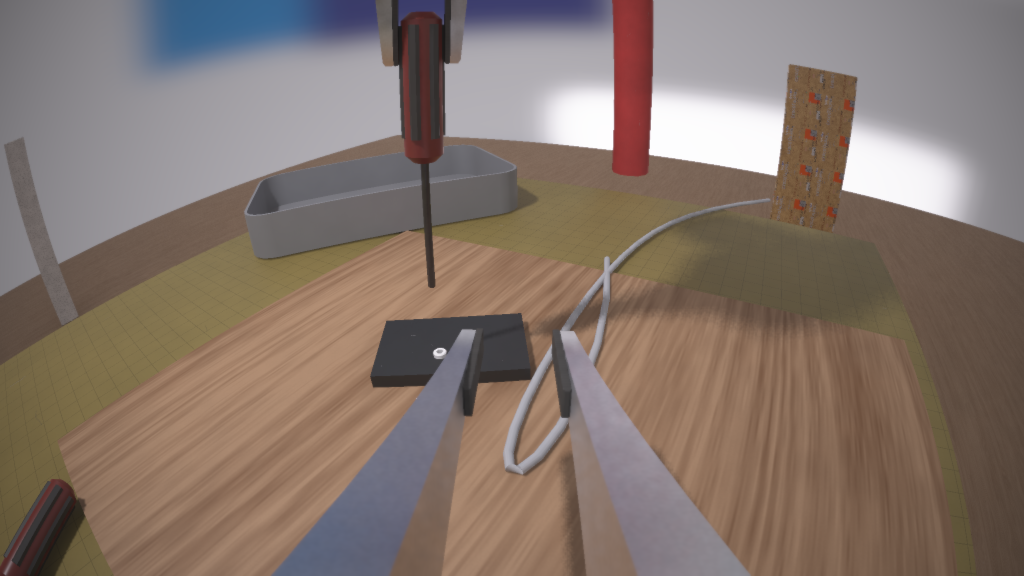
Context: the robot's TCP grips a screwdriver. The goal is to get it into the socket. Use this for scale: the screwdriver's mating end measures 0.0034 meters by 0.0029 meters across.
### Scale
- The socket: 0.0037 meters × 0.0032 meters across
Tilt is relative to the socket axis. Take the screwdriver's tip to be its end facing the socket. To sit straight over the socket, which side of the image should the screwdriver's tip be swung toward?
Right
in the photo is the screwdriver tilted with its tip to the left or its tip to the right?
left
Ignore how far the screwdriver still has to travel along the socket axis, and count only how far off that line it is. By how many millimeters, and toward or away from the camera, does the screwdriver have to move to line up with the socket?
2 mm toward the camera.
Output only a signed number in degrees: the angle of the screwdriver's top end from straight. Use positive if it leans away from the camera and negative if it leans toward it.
-2
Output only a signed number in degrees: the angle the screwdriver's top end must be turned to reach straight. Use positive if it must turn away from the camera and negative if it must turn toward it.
2
